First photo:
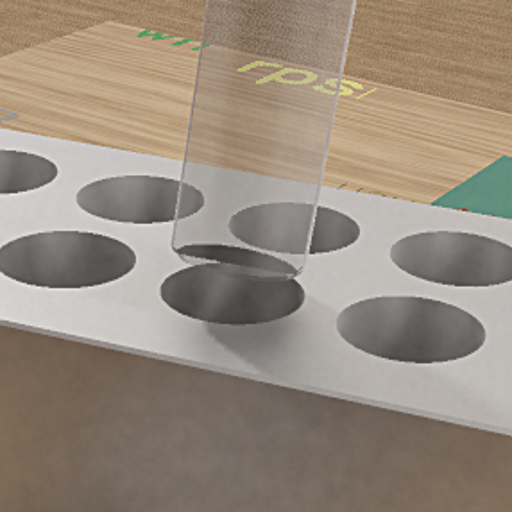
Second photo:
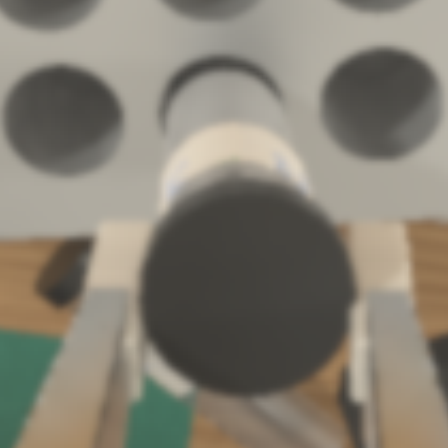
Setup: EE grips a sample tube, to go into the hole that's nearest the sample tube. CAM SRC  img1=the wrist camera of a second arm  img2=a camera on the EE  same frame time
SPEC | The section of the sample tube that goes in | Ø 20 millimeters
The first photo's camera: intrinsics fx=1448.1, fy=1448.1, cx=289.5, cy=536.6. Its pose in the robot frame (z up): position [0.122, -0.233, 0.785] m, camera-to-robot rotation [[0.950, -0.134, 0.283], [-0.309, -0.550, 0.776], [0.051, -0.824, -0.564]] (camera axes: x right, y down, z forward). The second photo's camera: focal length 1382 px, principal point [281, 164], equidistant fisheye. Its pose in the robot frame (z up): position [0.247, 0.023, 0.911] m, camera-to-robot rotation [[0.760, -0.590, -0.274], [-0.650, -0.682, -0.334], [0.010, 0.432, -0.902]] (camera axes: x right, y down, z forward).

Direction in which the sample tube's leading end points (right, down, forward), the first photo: [-0.18, 0.89, 0.42]
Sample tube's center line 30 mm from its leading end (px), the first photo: [273, 51]
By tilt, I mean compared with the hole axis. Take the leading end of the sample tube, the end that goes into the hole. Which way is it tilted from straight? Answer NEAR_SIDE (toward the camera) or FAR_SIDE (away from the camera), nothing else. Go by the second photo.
FAR_SIDE
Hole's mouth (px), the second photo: [221, 113]
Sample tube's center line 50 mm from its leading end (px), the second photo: [236, 208]
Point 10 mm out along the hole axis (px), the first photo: [234, 228]
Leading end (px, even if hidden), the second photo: [225, 127]
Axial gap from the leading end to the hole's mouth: 5.1 mm
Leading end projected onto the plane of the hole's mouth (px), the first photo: [236, 294]
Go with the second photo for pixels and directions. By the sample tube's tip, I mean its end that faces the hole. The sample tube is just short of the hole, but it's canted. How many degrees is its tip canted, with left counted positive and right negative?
+2°
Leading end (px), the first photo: [237, 262]
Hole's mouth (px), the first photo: [232, 292]
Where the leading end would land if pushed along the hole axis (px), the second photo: [226, 115]
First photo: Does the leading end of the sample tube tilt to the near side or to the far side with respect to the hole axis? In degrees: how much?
Near side, 9 deg
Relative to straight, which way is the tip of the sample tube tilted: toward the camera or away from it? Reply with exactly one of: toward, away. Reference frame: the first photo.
toward
